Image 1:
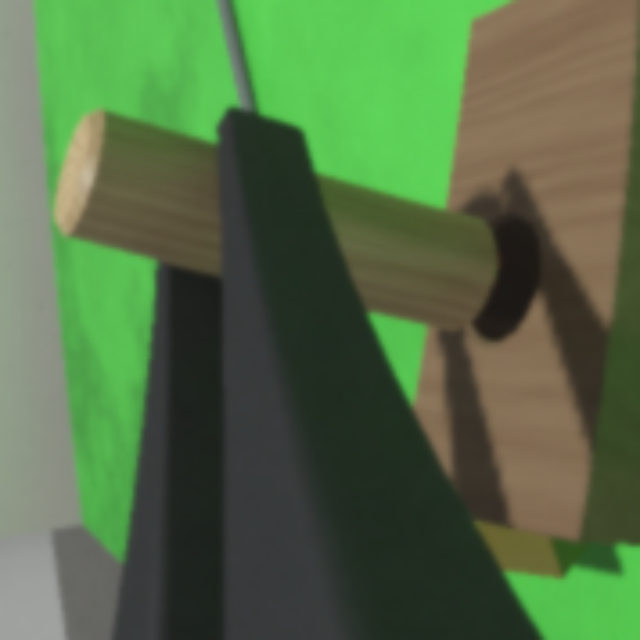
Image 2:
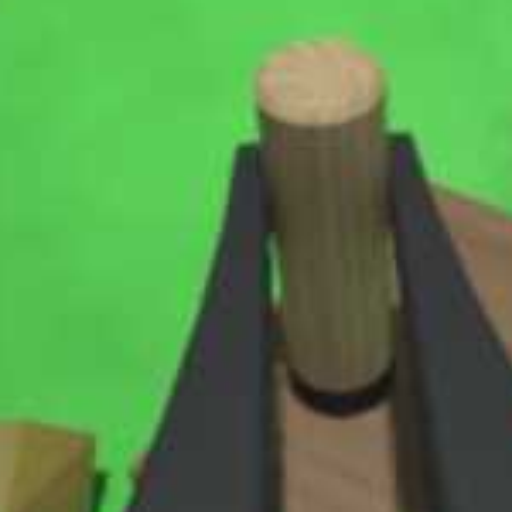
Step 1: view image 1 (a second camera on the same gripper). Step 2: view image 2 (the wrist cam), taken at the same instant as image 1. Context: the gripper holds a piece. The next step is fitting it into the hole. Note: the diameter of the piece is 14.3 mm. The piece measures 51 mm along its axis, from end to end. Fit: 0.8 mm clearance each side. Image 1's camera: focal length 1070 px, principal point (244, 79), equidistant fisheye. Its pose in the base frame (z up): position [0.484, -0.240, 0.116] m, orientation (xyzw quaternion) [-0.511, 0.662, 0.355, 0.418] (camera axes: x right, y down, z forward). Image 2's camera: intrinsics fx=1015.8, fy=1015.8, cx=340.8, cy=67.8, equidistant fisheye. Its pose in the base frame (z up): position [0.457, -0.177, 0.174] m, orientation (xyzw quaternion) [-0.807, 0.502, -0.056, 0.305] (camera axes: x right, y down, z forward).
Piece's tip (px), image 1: (468, 275)
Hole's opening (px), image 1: (498, 279)
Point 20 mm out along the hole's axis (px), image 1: (362, 243)
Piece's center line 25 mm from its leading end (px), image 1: (288, 228)
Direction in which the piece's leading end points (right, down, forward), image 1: [0.91, 0.29, 0.30]
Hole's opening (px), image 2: (341, 368)
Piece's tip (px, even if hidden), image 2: (340, 354)
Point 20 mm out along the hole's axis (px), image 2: (336, 282)
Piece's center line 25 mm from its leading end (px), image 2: (331, 236)
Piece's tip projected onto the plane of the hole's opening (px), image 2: (341, 372)
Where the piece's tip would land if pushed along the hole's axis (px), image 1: (499, 283)
